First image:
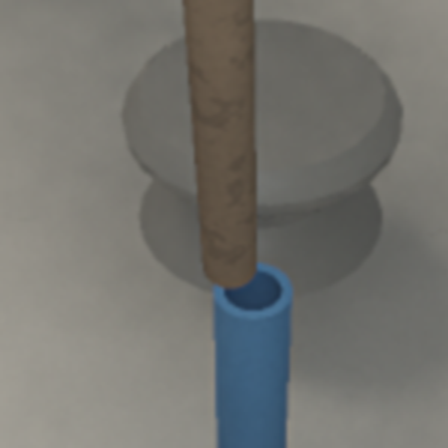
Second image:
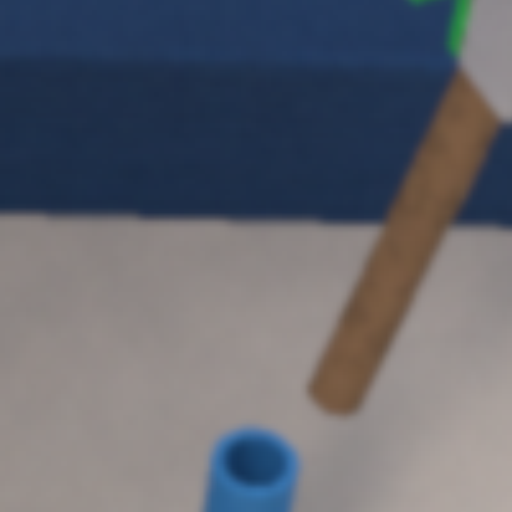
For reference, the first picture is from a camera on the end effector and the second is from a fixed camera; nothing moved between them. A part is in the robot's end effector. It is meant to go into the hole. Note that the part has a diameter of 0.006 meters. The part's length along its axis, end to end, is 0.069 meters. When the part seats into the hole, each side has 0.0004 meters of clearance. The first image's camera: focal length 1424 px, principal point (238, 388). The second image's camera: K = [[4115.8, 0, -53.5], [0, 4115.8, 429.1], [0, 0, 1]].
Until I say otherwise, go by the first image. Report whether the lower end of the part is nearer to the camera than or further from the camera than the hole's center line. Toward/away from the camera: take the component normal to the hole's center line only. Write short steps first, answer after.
The first image: tip at (230, 268), hole at (252, 290)
The second image: tip at (332, 400), hole at (255, 461)
Let g be the gap along the axis, d the offset away from the first image's camera, and s the offset to the right in the first image
s ≈ -2.6 mm
In the first image it looks 2.3 mm out along the axis: 0.71 g + 0.71 d + 0.01 s = 2.3
In the second image it looks 7.6 mm out along the axis: 0.64 g - 0.45 d + 0.63 s = 7.6
Solving: g = 9.8 mm, d = -6.6 mm
Answer: nearer
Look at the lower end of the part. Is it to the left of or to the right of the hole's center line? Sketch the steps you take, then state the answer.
Tip at (230, 268), hole at (252, 290)
Gap along the axis ≈ 9.8 mm
Pushed straight in, it lands at (230, 330)
Its miss has a component of 22.2 px to the left
Scale that way ≈ 8.64 px/mm
Offset = 22.2 / 8.64 = 2.6 mm
Answer: left
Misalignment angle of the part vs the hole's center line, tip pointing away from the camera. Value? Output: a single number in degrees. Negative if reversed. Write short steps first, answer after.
Tip at (230, 268)
30 mm back along its center line: (222, 91)
If it were straight, that would be at (228, 37)
The difference has a component of 46.5 px nearer to the camera
At about 6.62 px/mm, that's 46.5 / 6.62 = 7.0 mm
Its tail end leans asin(7.0 / 30) = 13° that way, so its tip points further from the camera
Answer: 13
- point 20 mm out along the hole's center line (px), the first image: (254, 157)
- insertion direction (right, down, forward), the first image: [0.00, 0.65, 0.76]
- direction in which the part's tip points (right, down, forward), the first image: [0.02, 0.46, 0.89]
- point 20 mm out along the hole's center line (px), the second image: (276, 337)
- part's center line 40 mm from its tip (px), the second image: (468, 118)
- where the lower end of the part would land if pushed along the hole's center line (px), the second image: (321, 460)
